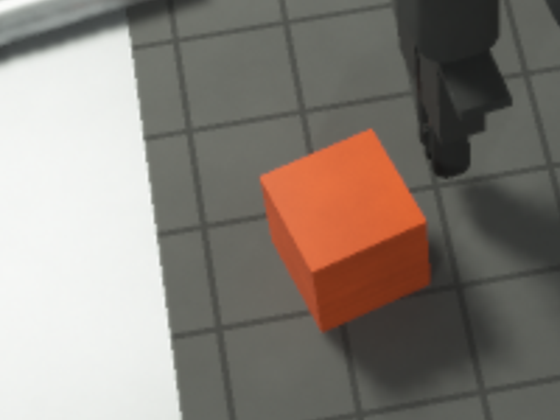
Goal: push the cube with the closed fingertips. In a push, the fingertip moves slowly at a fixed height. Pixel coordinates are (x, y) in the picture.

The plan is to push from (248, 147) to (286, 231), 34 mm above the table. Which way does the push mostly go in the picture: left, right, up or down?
down

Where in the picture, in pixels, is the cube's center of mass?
(346, 231)

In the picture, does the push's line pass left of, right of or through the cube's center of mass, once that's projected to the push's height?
Left of it

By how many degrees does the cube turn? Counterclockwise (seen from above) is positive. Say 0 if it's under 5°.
40
